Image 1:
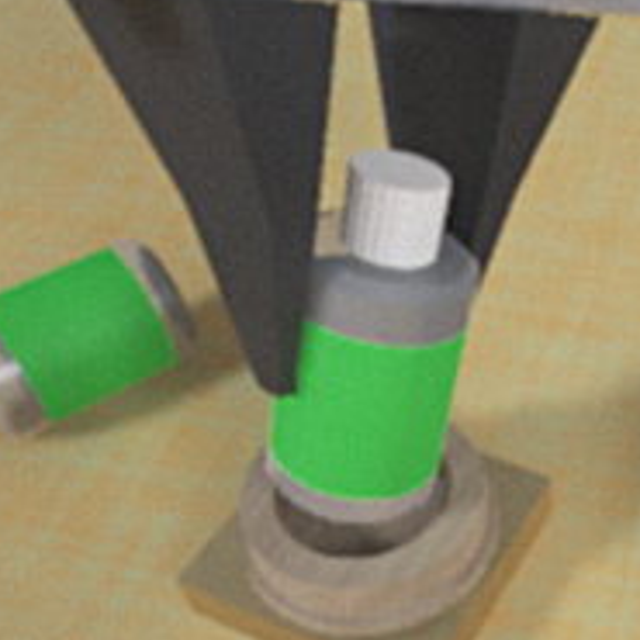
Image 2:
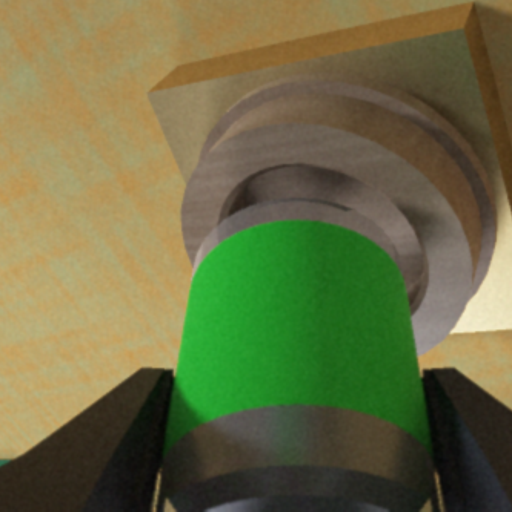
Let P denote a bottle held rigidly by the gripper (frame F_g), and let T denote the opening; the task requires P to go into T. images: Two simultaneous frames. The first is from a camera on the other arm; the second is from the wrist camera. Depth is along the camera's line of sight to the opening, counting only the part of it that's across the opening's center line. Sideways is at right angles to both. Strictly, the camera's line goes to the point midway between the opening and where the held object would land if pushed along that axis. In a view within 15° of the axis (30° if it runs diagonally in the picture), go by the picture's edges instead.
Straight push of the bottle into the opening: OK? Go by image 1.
Not yet. Tilt the bottle's rear end 17° to the left and 9° nearer to the camera, pivoting on its leading end. Shift the bottle 2 mm to the right and 1 mm further from the camera. Then slide it straight in.
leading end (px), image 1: x=351, y=476
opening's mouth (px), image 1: x=363, y=486
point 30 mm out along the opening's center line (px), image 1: x=336, y=370
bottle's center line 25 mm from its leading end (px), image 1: x=369, y=360
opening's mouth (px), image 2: x=319, y=259
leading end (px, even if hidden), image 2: x=297, y=274
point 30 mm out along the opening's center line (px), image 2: x=240, y=405
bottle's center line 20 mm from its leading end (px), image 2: x=297, y=377
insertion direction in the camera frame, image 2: [0.33, -0.43, 0.84]
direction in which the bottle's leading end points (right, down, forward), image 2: [0.00, -0.46, 0.89]
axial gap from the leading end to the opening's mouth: 4 mm
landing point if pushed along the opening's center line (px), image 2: x=307, y=256
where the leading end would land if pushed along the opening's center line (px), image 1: x=354, y=491
